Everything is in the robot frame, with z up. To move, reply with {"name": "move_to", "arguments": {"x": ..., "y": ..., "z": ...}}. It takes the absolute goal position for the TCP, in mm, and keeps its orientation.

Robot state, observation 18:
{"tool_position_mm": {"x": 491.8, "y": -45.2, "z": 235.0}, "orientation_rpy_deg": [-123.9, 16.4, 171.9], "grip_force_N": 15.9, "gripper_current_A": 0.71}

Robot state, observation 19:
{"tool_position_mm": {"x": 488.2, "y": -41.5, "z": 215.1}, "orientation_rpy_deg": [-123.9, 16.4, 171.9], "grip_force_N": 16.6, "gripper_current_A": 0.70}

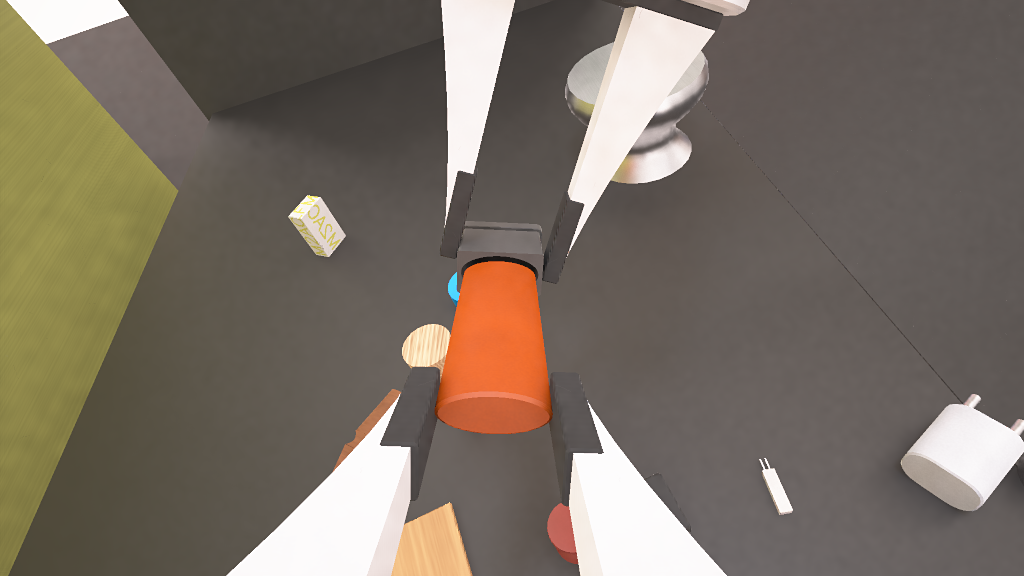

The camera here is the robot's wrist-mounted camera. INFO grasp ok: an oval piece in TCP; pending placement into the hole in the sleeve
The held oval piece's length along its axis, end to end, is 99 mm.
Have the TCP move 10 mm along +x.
{"name": "move_to", "arguments": {"x": 498.2, "y": -41.5, "z": 215.1}}
